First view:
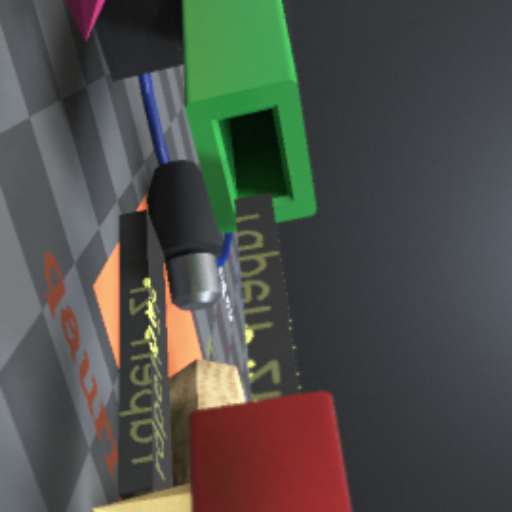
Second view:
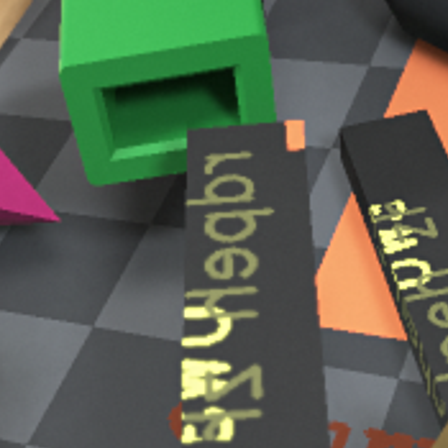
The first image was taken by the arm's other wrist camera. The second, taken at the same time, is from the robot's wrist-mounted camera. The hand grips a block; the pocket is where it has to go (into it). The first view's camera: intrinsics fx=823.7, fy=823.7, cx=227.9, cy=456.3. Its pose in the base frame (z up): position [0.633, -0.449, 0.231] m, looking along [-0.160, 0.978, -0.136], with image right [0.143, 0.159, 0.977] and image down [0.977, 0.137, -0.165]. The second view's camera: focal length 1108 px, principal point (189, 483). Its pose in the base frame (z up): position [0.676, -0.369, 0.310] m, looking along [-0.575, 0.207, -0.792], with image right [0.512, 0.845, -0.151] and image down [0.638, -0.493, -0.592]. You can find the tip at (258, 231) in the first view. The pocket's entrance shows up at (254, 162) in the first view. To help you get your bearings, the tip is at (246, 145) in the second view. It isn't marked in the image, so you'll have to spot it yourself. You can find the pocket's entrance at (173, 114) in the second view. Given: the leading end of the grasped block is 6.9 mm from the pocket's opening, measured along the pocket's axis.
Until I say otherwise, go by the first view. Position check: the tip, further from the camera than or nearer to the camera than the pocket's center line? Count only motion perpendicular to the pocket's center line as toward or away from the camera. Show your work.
The first view: tip at (258, 231), pocket at (254, 162)
The second view: tip at (246, 145), pocket at (173, 114)
Let g be the gap along the axis, d the offset away from the first view's camera, and s the offset to the right in the first view
s ≈ -0.7 mm
In the first view it looks 11.3 mm out along the axis: 0.55 g + 0.83 d = 11.3
In the second view it looks 8.9 mm across the axis (right is positive): 1.0 d - 0.02 s = 8.9
Solving: g = 7.1 mm, d = 8.9 mm
Answer: further
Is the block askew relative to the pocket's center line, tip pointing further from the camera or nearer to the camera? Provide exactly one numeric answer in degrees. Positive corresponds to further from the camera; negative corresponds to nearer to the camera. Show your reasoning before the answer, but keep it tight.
Tip at (258, 231)
30 mm back along its center line: (272, 345)
If it were straight, that would be at (272, 354)
The difference has a component of 8.4 px nearer to the camera
At about 4.62 px/mm, that's 8.4 / 4.62 = 1.8 mm
Its back end leans asin(1.8 / 30) = 3° that way, so its tip points further from the camera
Answer: 3
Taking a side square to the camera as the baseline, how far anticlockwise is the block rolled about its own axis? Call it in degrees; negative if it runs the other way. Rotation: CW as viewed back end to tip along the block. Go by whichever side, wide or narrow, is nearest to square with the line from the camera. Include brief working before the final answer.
Across its tip, its midline runs from (240, 234) to (276, 227)
Square to the camera, that would run from (240, 233) to (276, 228)
So it's rolled about 2° anticlockwise
Answer: 2
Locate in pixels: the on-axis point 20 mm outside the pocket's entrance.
(263, 236)
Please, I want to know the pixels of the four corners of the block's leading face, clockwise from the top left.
(234, 198), (271, 191), (281, 261), (246, 267)
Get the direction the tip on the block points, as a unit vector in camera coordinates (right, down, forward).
[-0.04, -0.76, 0.65]
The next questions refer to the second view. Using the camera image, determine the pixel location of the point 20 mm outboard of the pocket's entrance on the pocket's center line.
(180, 214)
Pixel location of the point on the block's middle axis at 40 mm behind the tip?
(254, 380)
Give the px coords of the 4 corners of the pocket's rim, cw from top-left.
(101, 94), (234, 72), (242, 133), (115, 153)
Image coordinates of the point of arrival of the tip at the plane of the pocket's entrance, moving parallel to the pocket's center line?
(242, 112)
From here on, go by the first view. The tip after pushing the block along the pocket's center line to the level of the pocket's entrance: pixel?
(255, 206)
